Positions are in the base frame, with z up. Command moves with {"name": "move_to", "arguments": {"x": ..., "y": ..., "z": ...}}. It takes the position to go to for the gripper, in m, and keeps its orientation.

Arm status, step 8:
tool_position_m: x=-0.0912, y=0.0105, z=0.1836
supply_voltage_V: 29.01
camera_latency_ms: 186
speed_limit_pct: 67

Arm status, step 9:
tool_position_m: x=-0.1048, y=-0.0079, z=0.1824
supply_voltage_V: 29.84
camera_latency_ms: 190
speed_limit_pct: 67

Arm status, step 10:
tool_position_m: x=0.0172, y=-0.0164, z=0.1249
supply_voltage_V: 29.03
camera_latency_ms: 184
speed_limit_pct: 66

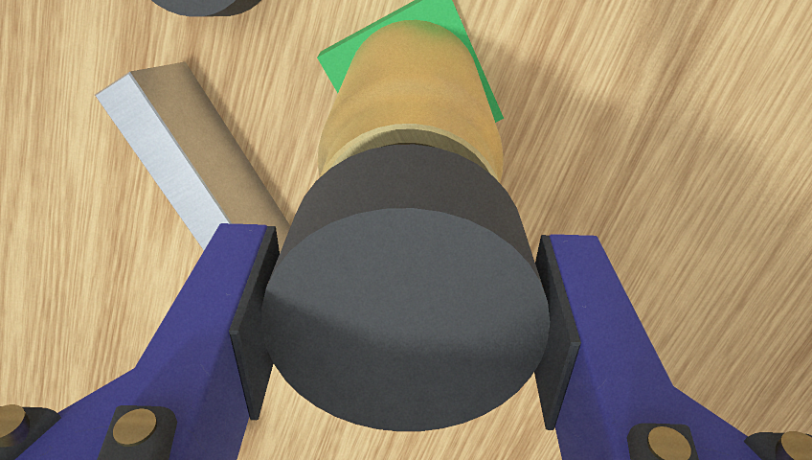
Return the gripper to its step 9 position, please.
{"name": "move_to", "arguments": {"x": -0.1048, "y": -0.0079, "z": 0.1824}}
